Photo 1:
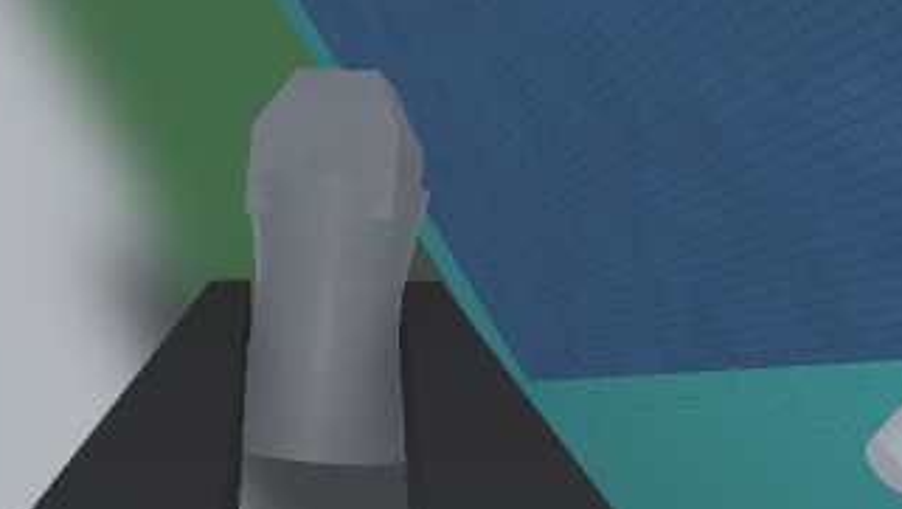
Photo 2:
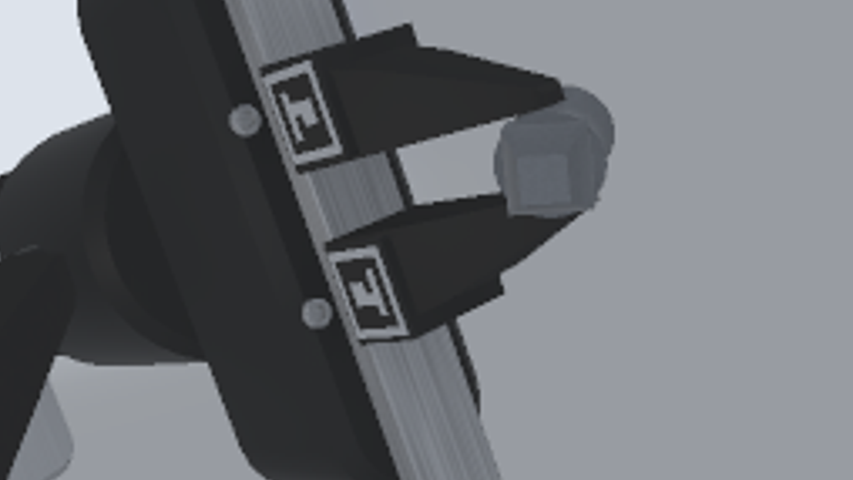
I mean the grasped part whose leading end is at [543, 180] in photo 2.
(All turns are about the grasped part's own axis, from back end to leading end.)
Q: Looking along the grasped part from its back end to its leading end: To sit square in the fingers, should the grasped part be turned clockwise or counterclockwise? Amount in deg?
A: clockwise, 14 deg
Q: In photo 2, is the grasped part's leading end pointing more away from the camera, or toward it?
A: toward
